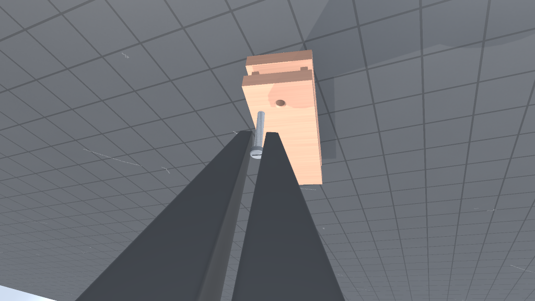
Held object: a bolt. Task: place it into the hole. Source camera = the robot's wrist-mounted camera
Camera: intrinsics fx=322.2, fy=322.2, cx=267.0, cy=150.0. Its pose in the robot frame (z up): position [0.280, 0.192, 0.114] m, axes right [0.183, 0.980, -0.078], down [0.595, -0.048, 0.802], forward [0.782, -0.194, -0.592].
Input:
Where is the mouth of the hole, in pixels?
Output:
(280, 103)
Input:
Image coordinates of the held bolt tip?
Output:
(261, 113)
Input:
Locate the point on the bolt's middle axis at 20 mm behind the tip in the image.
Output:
(257, 155)
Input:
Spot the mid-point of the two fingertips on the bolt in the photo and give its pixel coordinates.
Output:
(259, 138)
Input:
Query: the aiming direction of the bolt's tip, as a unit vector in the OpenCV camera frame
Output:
[0.06, -0.82, 0.56]
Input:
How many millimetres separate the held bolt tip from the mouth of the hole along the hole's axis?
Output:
8 mm
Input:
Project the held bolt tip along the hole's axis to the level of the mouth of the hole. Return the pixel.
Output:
(262, 99)
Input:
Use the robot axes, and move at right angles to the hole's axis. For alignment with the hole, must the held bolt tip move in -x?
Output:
no
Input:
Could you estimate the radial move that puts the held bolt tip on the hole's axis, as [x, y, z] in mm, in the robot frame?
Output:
[3.3, 6.7, 0.0]
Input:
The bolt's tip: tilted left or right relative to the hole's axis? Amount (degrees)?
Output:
left, 1 degree
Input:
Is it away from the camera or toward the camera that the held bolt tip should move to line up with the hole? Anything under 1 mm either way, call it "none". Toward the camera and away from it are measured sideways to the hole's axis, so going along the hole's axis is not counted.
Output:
away
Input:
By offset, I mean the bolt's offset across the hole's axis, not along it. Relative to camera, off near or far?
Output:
Near
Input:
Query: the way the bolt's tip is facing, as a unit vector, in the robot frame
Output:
[-0.04, -0.01, -1.00]
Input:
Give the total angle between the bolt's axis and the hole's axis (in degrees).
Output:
2 degrees
